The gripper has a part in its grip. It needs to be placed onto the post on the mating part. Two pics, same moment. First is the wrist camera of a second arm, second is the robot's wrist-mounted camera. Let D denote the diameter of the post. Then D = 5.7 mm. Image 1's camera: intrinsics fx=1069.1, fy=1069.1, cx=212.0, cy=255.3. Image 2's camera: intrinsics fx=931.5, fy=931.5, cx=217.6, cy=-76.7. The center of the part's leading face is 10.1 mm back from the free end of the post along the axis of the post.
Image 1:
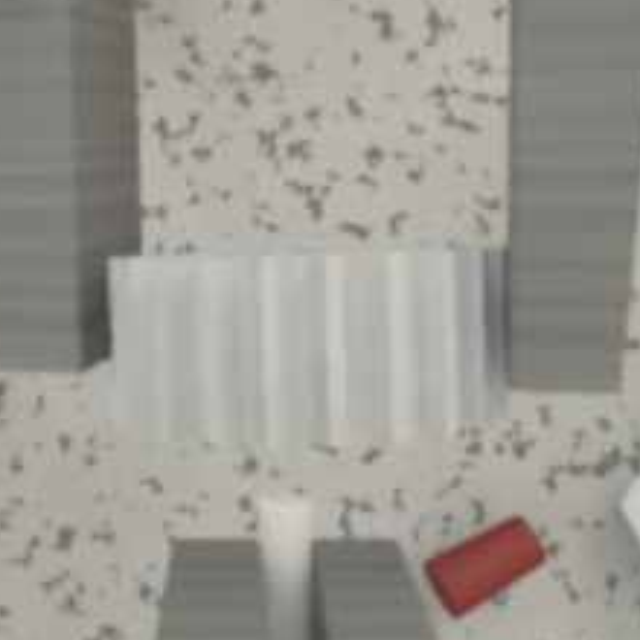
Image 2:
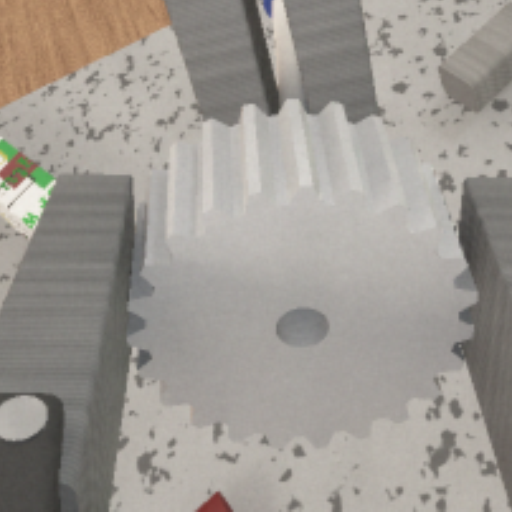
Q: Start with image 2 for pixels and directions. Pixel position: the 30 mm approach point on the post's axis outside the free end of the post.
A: (323, 358)

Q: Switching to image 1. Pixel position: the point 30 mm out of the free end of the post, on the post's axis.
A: (286, 222)

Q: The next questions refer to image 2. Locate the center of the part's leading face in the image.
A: (290, 228)

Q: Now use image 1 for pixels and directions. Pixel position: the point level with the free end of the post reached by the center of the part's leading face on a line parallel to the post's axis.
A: (308, 504)

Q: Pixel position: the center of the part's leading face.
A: (309, 409)

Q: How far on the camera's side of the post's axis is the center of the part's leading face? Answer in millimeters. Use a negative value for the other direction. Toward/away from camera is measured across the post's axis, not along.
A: 1.9

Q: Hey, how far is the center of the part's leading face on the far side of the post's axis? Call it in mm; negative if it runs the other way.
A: -1.9

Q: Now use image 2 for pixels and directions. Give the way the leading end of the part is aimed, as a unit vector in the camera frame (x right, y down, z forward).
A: [-0.02, -0.40, 0.92]

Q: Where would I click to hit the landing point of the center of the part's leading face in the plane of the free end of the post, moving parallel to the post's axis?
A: (286, 179)

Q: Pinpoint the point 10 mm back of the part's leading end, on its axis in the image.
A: (297, 284)

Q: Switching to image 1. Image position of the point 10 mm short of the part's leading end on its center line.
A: (306, 315)

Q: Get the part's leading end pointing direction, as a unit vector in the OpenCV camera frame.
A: [0.03, 1.00, 0.02]

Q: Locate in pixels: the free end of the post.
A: (285, 498)

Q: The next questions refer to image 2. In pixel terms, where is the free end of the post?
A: (305, 187)

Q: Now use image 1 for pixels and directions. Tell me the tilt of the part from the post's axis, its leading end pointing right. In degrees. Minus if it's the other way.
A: 1.9

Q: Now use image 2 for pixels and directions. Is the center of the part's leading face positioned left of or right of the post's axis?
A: Left
